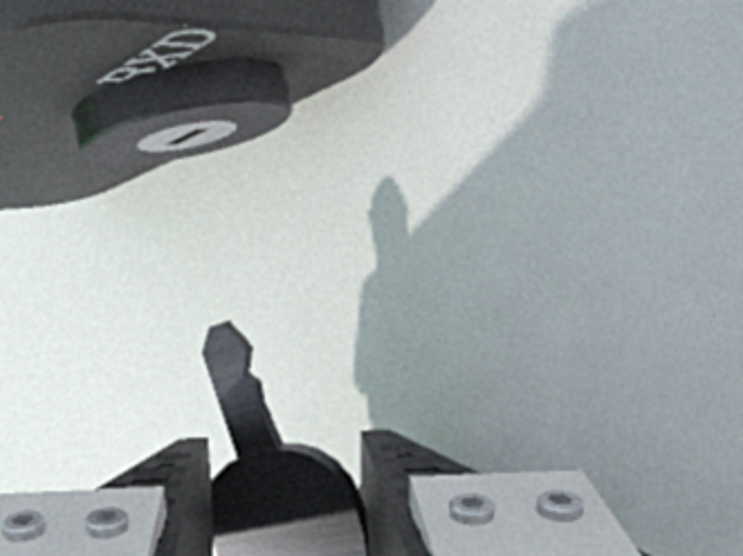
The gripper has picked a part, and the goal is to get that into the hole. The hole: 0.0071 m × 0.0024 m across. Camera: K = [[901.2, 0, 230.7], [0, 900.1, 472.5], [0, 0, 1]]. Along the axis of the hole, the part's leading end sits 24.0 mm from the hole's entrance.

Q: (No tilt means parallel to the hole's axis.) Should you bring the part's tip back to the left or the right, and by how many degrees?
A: The right, 7°
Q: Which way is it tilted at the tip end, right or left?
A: left
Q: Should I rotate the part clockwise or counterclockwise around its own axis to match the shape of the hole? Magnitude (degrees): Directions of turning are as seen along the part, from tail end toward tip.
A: Counterclockwise, 19 degrees
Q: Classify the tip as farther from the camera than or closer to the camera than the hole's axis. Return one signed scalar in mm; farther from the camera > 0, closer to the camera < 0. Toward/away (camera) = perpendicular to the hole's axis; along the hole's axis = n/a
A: 1.2
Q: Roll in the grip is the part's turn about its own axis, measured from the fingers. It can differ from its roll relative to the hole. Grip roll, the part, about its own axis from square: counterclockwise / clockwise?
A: Counterclockwise
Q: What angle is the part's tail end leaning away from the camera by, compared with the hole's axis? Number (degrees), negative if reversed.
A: 1
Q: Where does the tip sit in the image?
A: (219, 323)
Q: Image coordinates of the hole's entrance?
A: (186, 136)
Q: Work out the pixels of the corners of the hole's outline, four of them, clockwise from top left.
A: (163, 144), (196, 128), (211, 128), (177, 144)
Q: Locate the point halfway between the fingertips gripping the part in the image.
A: (285, 476)
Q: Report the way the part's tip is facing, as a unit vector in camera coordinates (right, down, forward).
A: [-0.32, -0.94, -0.16]
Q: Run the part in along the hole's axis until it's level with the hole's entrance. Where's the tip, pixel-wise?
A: (183, 139)
